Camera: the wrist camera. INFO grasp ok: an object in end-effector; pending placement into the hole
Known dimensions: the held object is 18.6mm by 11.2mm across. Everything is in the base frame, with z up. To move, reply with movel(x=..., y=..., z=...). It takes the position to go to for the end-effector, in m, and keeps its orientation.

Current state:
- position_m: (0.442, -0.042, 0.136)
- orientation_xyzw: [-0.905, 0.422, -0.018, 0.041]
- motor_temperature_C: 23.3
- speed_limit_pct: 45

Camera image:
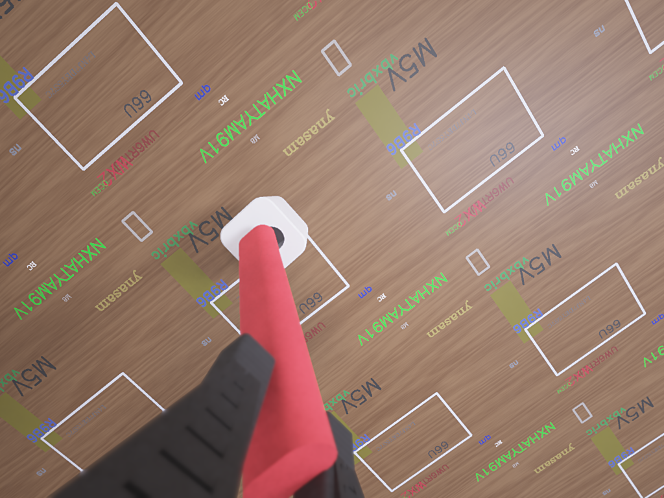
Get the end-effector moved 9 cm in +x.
movel(x=0.532, y=-0.042, z=0.136)
